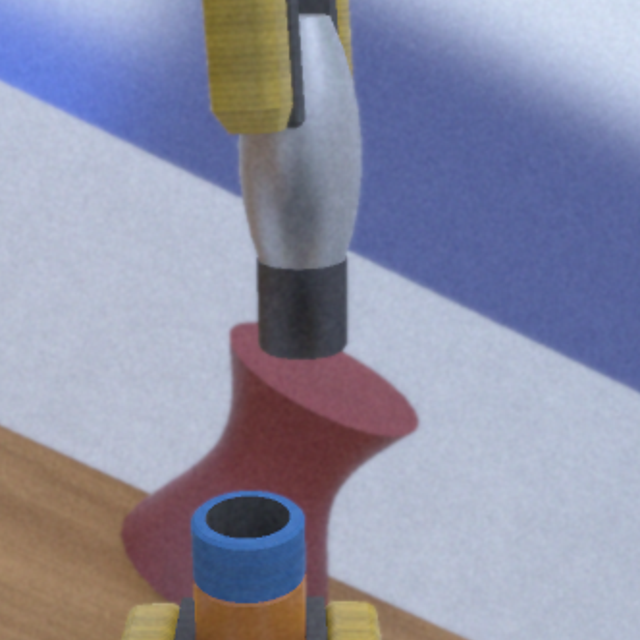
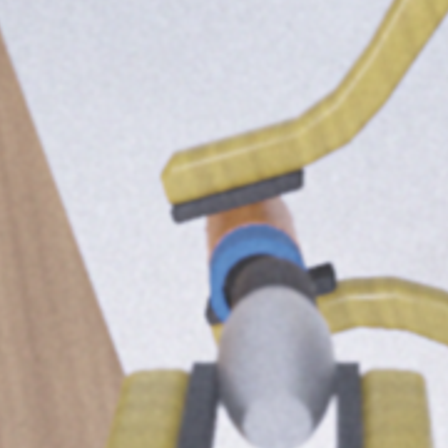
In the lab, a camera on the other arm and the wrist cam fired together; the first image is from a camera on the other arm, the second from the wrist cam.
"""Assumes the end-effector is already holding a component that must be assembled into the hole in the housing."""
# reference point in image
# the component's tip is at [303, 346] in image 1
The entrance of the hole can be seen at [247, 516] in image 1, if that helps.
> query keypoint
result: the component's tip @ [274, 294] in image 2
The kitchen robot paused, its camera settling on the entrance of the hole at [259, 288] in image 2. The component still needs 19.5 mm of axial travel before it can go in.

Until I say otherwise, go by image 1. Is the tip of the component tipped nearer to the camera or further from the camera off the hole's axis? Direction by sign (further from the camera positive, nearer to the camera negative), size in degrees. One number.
-3.5

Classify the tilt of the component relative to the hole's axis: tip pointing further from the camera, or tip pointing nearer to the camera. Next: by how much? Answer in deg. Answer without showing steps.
Nearer, 3.5°

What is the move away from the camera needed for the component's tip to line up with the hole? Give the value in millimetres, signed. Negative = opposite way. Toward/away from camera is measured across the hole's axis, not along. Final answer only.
2.2

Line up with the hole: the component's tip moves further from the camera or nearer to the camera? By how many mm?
Further, 2.2 mm
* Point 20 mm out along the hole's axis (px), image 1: [243, 332]
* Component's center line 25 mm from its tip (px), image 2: [276, 399]
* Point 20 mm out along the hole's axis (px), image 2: [270, 353]
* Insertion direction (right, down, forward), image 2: [-0.10, -0.19, 0.98]
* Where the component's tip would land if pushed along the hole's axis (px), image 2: [262, 237]
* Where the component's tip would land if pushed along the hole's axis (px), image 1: [304, 526]

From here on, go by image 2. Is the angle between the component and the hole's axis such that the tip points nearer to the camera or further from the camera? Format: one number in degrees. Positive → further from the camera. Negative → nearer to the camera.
-1.1

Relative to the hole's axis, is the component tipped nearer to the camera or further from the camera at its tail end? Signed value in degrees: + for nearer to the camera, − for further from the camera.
-1.1
